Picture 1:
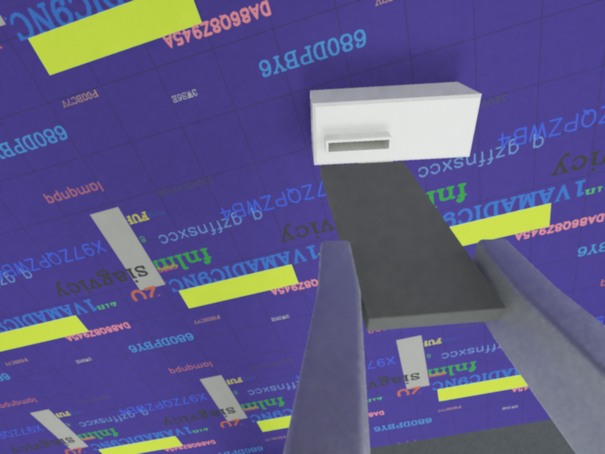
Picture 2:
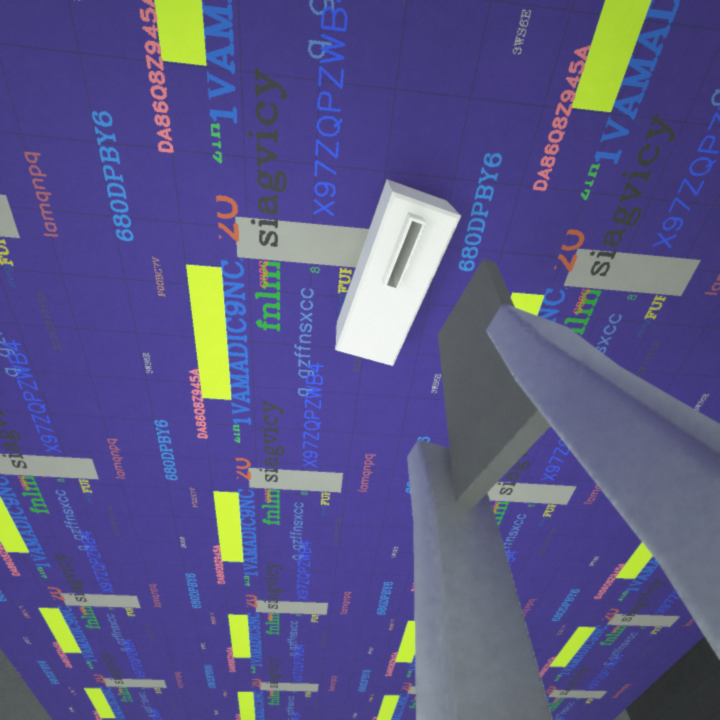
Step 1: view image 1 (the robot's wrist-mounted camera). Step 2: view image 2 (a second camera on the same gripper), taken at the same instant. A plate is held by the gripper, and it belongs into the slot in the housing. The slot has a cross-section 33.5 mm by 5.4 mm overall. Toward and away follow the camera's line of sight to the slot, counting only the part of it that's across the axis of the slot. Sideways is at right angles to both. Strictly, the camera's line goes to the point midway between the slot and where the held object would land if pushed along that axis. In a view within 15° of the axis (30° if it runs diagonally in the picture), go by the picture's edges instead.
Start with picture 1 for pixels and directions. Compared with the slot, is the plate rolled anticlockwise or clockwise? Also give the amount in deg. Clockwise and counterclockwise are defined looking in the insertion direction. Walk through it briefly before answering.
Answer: Across its leading end, its midline runs from (320, 170) to (402, 166)
Matched to the slot, that would run from (320, 171) to (402, 164)
So it's rolled about 3° clockwise
Answer: 3 degrees clockwise

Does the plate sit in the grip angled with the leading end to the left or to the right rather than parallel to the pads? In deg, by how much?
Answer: 5 degrees left

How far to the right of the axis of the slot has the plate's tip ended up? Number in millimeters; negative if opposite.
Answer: -2.7

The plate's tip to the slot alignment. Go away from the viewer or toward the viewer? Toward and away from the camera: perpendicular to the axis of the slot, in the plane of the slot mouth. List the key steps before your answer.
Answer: Picture 1: leading end at (361, 168), slot at (358, 145)
Picture 2: leading end at (464, 300), slot at (403, 256)
Let g be the gap along the axis, d the offset away from picture 1's camera, and s the offset to the right in picture 1
s ≈ -2.7 mm
In picture 1 it looks 8.3 mm out along the axis: 0.36 g + 0.93 d + 0.02 s = 8.3
In picture 2 it looks 22.3 mm out along the axis: 0.34 g - 0.28 d + 0.9 s = 22.3
Solving: g = 60.8 mm, d = -14.5 mm
Answer: Away

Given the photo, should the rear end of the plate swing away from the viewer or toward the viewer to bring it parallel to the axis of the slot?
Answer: Toward

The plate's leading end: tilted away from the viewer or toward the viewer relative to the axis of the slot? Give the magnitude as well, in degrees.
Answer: 7 degrees toward

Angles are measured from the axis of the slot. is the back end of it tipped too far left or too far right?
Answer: right

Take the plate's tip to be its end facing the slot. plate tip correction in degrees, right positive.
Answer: 2
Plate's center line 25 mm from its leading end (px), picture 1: (378, 203)
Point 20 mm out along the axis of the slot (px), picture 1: (364, 159)
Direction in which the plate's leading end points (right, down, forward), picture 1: [-0.10, -0.60, 0.80]
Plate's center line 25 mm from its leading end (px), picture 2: (473, 337)
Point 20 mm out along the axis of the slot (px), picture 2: (409, 270)
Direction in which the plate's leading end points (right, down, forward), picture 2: [0.11, -0.56, 0.82]
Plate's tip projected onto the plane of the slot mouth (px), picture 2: (434, 248)
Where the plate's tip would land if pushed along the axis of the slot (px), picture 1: (343, 124)
